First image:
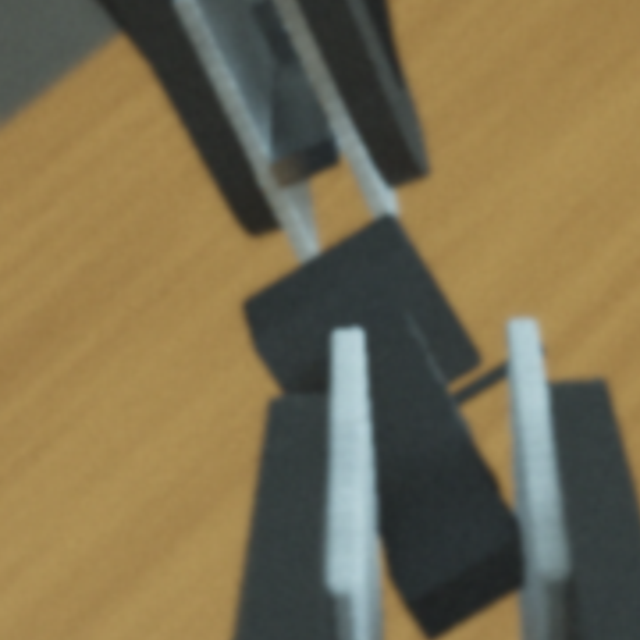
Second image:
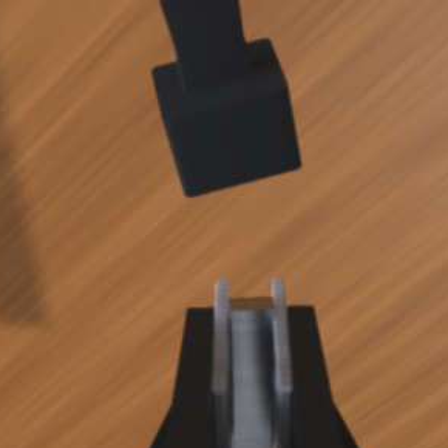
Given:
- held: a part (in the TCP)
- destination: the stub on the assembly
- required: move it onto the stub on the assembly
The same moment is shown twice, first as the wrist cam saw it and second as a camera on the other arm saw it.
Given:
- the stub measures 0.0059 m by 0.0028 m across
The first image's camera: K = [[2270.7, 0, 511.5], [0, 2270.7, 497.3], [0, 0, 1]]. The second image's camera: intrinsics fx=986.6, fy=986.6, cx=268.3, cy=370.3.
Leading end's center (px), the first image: [351, 312]
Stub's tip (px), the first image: [304, 164]
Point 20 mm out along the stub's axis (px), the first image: [302, 267]
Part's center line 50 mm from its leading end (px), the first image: [448, 534]
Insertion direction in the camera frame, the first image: [-0.07, -0.53, 0.85]
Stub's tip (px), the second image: [251, 303]
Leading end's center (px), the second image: [236, 157]
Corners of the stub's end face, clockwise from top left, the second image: [228, 298], [273, 296], [275, 308], [229, 310]
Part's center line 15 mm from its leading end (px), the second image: [210, 49]
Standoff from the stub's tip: 17.5 mm
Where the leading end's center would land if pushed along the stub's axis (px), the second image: [238, 275]
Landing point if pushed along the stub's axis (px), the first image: [349, 220]

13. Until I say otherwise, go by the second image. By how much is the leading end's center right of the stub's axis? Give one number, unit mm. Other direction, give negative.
-1.7

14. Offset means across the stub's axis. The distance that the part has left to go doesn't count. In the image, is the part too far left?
Yes

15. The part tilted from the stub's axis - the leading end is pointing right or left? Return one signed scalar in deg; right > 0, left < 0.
10

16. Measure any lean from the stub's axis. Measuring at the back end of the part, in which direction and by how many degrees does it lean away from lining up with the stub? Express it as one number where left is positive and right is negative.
+10°

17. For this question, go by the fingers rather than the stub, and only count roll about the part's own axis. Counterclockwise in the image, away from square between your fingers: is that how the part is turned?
Yes

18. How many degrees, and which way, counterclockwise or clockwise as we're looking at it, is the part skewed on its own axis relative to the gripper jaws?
27 degrees counterclockwise

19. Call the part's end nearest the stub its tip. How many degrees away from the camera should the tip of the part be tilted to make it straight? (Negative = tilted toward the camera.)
-8°

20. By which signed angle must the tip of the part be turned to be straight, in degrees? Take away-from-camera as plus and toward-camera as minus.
-8°

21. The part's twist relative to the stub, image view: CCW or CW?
CCW

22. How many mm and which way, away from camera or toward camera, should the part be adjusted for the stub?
6.3 mm toward the camera.

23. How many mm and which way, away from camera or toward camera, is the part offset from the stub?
6.3 mm away from the camera.

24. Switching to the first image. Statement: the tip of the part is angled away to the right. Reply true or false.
false
